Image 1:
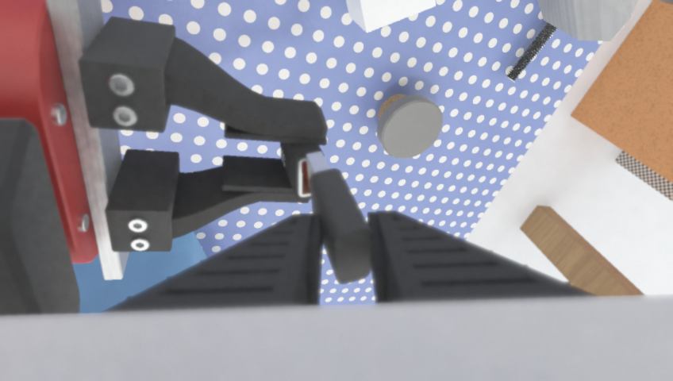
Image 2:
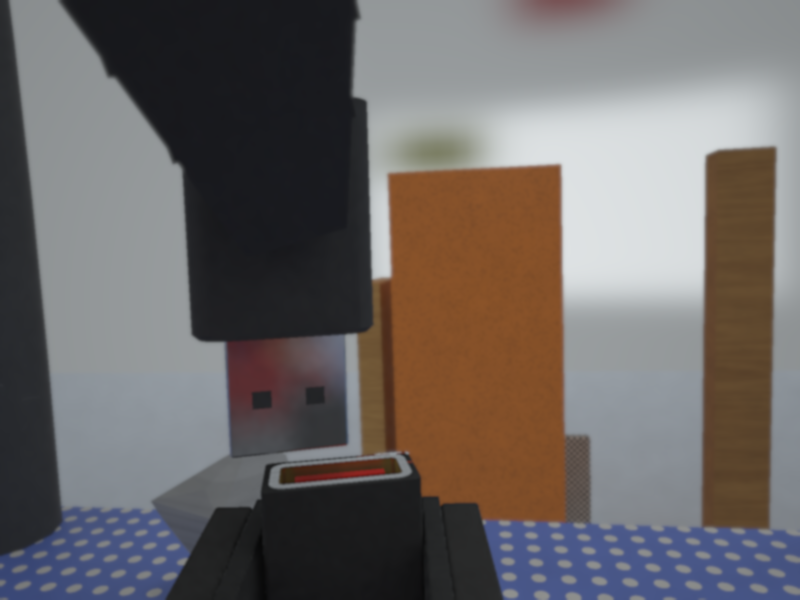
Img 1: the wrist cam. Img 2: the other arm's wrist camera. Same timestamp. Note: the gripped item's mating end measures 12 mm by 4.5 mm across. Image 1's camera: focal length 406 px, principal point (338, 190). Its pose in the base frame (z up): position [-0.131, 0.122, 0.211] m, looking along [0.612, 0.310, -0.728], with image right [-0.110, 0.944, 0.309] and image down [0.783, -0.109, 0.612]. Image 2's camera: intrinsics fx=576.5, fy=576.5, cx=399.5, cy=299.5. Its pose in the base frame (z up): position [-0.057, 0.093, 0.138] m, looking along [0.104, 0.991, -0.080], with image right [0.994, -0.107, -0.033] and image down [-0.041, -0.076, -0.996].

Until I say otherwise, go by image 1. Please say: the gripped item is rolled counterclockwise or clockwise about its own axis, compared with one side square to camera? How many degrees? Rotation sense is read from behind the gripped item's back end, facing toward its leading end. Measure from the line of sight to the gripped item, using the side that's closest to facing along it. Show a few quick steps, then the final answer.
Across its leading end, its midline runs from (307, 170) to (322, 167)
Square to the camera, that would run from (307, 172) to (322, 165)
So it's rolled about 15° clockwise
Answer: 15° clockwise

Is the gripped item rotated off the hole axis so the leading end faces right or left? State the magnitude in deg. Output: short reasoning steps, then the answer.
Leading end at (315, 169)
30 mm back along its center line: (347, 242)
If it were straight, that would be at (349, 241)
The difference has a component of 2.9 px left
At about 4.2 px/mm, that's 2.9 / 4.2 = 0.7 mm
Its back end leans asin(0.7 / 30) = 1° that way, so its leading end points right
Answer: 1° right

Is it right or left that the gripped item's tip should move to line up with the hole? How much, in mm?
2.4 mm left

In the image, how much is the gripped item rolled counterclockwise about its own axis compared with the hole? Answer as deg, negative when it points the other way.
5

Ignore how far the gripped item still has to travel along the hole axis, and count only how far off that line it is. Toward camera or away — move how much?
4.6 mm away from the camera.
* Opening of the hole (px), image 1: (310, 177)
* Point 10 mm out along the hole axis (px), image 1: (319, 197)
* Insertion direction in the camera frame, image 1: [-0.32, -0.61, 0.72]
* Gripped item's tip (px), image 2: (289, 445)
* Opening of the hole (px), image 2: (340, 470)
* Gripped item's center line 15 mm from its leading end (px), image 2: (283, 303)
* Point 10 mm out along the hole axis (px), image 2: (336, 377)
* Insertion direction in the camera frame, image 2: [0.03, 1.00, 0.07]
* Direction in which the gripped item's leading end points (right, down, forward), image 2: [0.02, 1.00, 0.09]
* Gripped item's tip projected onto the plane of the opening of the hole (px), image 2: (291, 473)
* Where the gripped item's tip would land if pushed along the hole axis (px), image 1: (312, 163)
